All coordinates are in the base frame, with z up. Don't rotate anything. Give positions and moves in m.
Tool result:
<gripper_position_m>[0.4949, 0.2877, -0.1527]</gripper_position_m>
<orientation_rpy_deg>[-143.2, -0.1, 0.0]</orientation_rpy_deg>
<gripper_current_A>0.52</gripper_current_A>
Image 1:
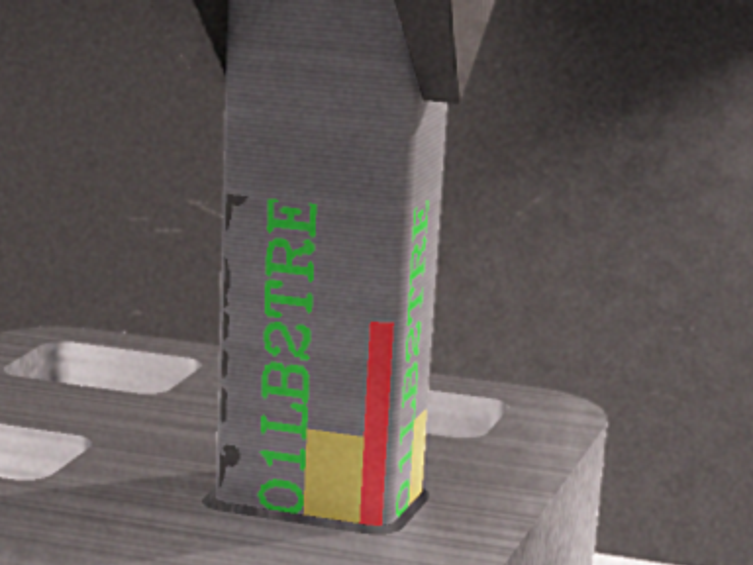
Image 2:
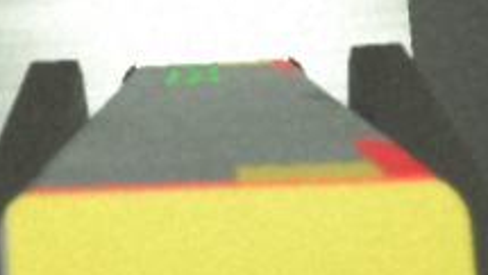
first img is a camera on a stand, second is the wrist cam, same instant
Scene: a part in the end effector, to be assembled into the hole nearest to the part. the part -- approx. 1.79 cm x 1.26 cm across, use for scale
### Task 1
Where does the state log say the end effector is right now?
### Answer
[0.4949, 0.2877, -0.1527]
